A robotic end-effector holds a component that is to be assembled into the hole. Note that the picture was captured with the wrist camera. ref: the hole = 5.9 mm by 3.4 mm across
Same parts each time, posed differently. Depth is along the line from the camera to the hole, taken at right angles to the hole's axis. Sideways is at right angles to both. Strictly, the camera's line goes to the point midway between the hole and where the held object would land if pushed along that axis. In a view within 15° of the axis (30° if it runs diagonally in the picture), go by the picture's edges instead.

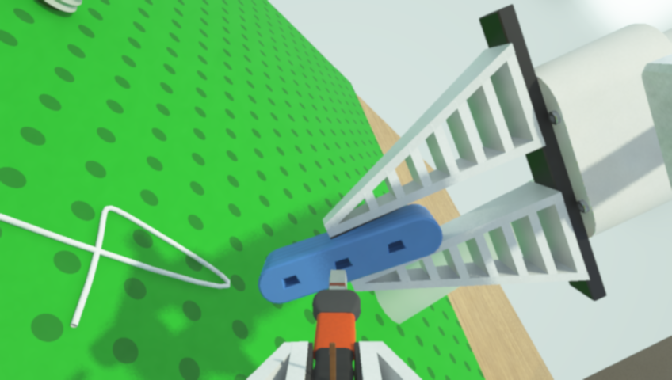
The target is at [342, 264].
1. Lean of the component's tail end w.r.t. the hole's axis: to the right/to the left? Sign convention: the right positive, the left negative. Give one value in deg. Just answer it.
-2
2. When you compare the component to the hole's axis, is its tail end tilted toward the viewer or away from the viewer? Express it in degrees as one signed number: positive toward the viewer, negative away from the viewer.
0
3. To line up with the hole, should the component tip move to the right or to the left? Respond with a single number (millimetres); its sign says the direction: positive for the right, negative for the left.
1.6
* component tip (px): [338, 273]
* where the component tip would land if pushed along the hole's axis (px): [337, 246]
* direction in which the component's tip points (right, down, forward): [0.02, -0.24, 0.97]

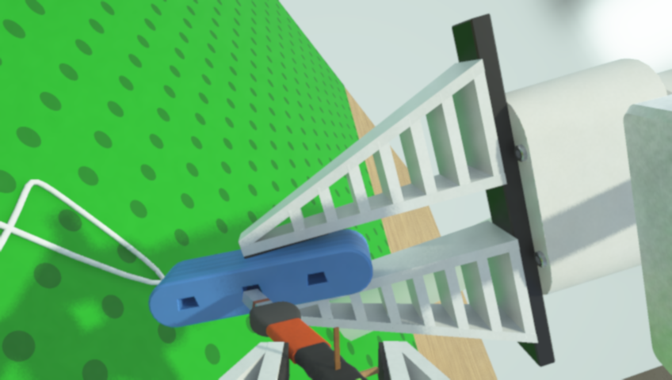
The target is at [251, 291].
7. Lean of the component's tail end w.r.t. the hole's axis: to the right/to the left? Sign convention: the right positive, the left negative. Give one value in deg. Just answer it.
24
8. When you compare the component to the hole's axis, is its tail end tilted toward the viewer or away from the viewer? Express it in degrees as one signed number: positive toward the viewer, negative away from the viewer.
17
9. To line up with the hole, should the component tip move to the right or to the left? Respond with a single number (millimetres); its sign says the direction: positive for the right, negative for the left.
0.0
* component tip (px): [250, 294]
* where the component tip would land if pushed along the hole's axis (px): [251, 291]
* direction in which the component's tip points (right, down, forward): [-0.48, -0.11, 0.87]
